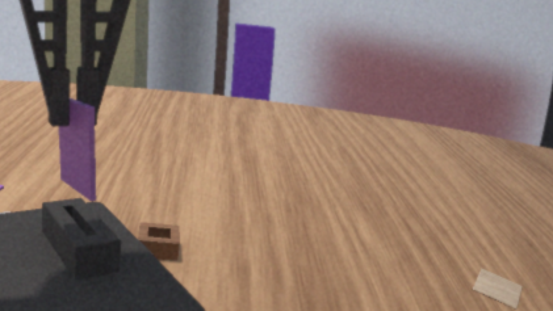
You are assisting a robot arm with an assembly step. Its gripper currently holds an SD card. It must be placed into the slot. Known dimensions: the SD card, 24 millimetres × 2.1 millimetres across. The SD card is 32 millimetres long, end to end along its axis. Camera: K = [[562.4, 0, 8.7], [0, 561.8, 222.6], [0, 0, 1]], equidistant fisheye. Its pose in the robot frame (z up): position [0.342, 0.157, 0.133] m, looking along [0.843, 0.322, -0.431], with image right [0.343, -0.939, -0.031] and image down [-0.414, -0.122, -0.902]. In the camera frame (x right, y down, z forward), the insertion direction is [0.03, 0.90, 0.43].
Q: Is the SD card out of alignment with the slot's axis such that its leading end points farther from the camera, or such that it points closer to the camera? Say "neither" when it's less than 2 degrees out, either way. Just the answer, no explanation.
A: neither
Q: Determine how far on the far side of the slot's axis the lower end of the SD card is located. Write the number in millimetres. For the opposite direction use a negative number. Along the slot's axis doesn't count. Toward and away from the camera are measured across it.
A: 1.7
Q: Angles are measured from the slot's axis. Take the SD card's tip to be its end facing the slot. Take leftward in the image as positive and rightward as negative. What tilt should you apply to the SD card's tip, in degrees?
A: 3°
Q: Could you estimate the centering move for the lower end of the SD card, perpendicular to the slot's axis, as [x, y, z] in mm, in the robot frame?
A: [-1.5, -1.1, 0.0]
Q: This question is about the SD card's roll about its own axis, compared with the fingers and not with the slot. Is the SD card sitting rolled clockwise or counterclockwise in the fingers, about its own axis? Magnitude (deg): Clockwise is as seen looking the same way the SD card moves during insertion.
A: counterclockwise, 15 degrees
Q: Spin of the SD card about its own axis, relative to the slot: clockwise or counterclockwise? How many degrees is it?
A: counterclockwise, 6 degrees
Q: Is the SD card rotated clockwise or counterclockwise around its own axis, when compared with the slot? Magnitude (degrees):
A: counterclockwise, 6 degrees
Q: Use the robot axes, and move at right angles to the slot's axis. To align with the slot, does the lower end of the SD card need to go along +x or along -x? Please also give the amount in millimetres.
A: -x, 1.5 mm
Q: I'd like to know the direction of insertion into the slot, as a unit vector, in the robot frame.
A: [0.00, 0.00, -1.00]
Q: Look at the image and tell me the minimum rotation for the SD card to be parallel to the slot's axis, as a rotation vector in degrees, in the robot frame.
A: [3, 0, 0]
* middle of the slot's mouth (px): (79, 219)
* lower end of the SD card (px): (77, 189)
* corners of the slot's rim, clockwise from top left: (62, 206), (72, 205), (97, 234), (86, 235)
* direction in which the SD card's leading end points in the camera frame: [0.07, 0.91, 0.41]
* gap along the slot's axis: 10.7 mm
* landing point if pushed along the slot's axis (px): (77, 217)
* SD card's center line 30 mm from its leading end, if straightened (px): (78, 106)
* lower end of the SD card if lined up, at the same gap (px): (79, 191)
